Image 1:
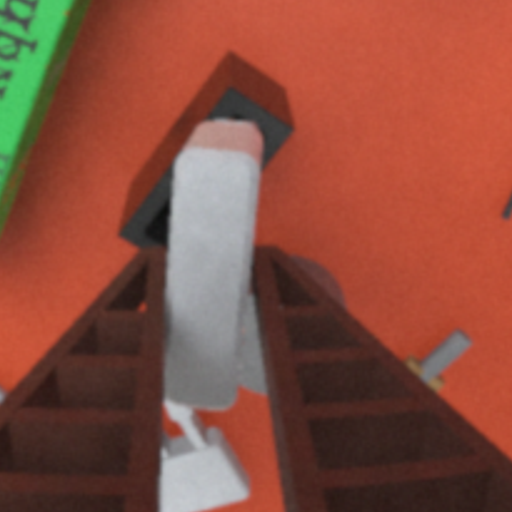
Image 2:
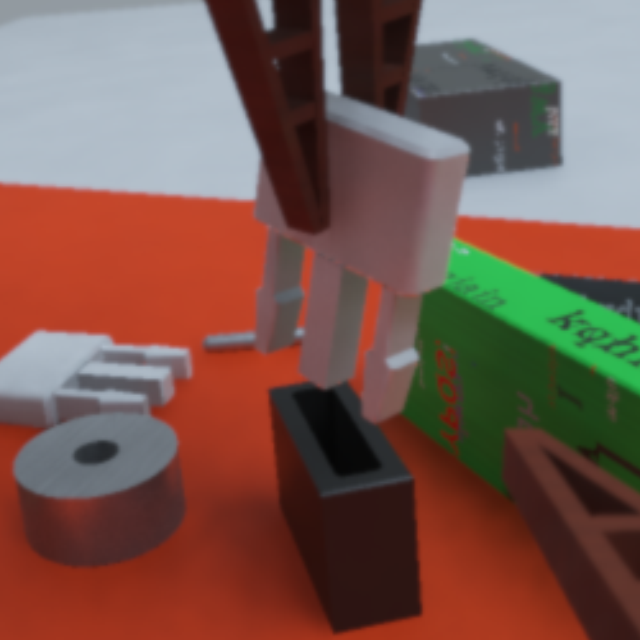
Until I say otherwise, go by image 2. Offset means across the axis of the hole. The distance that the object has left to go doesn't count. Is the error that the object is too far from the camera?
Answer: No
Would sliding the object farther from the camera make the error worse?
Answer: No
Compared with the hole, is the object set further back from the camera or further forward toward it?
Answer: Further forward
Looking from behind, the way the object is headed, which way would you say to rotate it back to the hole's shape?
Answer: Clockwise.
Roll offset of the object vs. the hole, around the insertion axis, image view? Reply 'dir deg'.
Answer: ccw 31
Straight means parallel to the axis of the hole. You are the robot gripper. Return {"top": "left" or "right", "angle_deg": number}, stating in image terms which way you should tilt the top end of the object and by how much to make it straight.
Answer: {"top": "left", "angle_deg": 11}
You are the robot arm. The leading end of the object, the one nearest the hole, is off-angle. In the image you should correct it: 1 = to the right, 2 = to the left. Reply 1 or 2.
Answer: 1
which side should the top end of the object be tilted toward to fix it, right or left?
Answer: left
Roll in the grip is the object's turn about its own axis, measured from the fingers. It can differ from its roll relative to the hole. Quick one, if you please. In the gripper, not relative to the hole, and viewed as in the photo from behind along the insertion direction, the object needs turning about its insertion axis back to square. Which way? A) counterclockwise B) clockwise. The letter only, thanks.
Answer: A
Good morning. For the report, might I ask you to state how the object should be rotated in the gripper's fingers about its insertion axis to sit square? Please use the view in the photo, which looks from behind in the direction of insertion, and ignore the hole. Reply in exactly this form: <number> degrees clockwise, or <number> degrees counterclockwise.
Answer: 5 degrees counterclockwise
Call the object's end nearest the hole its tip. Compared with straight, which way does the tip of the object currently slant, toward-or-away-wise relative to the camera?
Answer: Away from the camera
